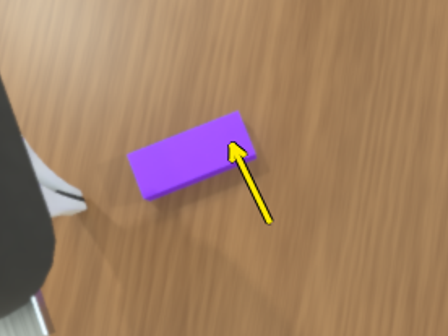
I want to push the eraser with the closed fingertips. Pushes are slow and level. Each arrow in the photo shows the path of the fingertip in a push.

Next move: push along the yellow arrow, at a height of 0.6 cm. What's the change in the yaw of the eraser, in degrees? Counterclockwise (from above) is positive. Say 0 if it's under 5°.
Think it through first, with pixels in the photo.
The push goes from (269, 221) to (232, 145).
In the photo, it goes mostly up.
The center of mass is at (193, 156).
The push's line passes right of the center of mass.
Pushing up, right of the center of mass, turns it counterclockwise.
Answer: 22
